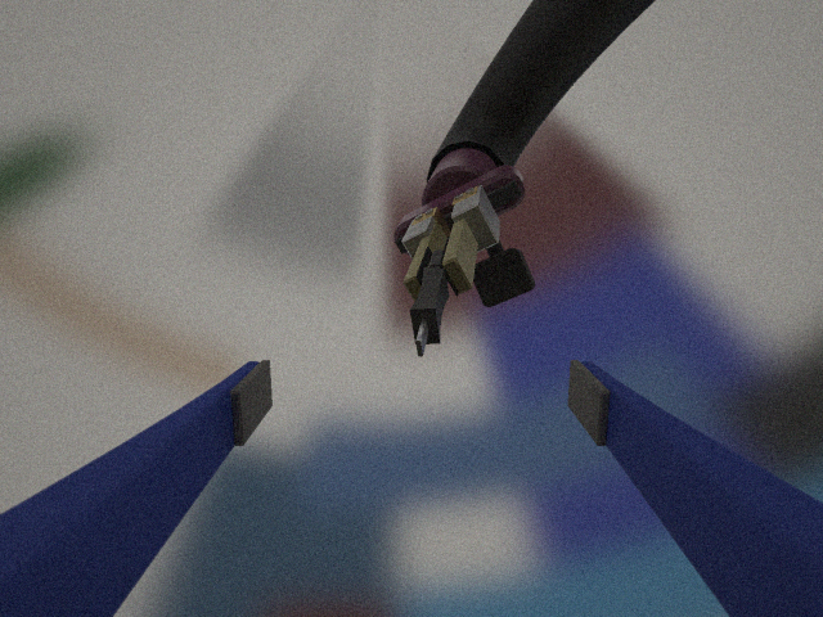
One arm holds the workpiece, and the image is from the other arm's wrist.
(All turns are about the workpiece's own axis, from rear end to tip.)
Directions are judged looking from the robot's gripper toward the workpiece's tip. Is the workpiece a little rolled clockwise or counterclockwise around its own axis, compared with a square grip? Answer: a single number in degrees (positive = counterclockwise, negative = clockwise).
22
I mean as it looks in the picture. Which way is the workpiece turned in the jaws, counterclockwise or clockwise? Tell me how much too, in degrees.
22 deg clockwise
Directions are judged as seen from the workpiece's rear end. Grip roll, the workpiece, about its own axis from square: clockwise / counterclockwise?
counterclockwise
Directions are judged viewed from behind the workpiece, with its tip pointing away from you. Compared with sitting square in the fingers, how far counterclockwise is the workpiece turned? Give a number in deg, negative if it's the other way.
22
